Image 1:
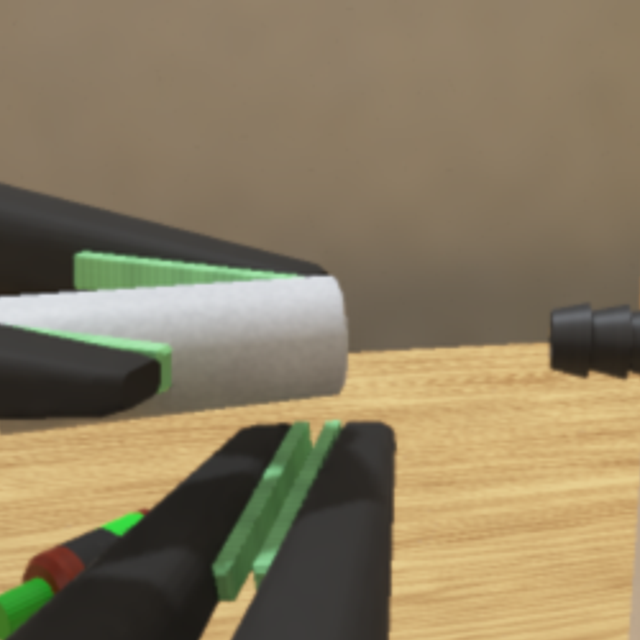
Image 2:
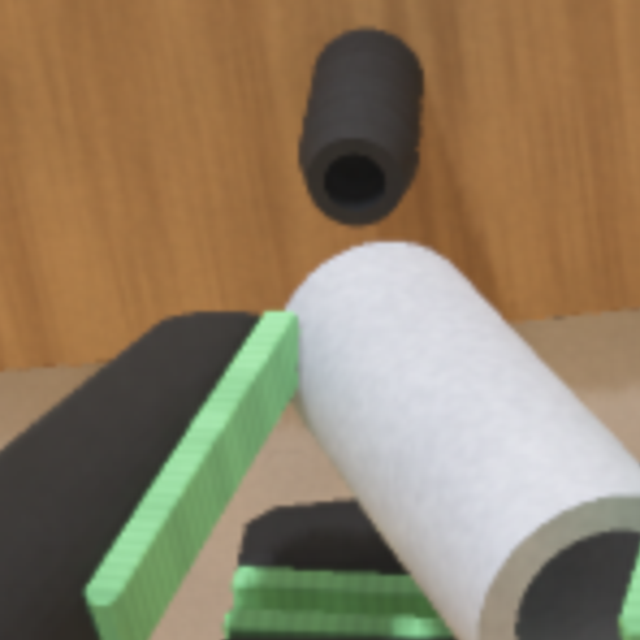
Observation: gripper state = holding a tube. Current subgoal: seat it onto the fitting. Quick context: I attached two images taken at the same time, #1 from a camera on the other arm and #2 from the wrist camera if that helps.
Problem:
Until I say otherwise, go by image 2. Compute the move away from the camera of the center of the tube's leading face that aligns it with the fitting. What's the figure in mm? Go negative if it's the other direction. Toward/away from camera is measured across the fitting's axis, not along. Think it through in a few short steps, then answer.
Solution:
Image 2: leading end at (376, 340), fitting at (354, 182)
Image 1: leading end at (335, 335), fitting at (550, 339)
Let g be the gap along the axis, d the offset away from image 2's camera, and s the offset to the right in image 2
s ≈ 2.5 mm
In image 2 it looks 9.2 mm out along the axis: 0.43 g + 0.9 d - 0.02 s = 9.2
In image 1 it looks 23.6 mm out along the axis: 1.0 g + 0.03 d - 0.04 s = 23.6
Solving: g = 23.7 mm, d = -1.1 mm
Final answer: 1.1

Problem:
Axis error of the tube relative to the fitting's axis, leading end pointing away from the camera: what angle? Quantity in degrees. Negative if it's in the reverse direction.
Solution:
5

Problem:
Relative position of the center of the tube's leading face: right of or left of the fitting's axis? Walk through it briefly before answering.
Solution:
Leading end at (376, 340), fitting at (354, 182)
Gap along the axis ≈ 23.8 mm
Pushed straight on, it lands at (391, 172)
Its miss has a component of 35.2 px right
Scale that way ≈ 14.27 px/mm
Offset = 35.2 / 14.27 = 2.5 mm
Final answer: Right

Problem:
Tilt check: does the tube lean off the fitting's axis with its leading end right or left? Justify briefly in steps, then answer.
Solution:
Leading end at (376, 340)
30 mm back along its center line: (585, 592)
If it were straight, that would be at (355, 639)
The difference has a component of 226.8 px right
At about 20.35 px/mm, that's 226.8 / 20.35 = 11.1 mm
Its back end leans asin(11.1 / 30) = 22° that way, so its leading end points left
Final answer: Left
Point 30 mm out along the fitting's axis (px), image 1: (283, 330)
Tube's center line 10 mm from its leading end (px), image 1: (239, 343)
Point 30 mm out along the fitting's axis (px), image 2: (328, 404)
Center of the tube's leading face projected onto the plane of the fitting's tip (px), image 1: (551, 342)

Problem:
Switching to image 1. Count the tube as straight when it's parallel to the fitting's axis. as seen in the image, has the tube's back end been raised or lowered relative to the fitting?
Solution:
it's been lowered.

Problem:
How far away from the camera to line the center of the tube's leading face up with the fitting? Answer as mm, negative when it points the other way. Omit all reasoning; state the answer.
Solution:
2.7

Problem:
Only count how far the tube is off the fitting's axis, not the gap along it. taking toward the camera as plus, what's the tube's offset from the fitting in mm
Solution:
+2.7 mm
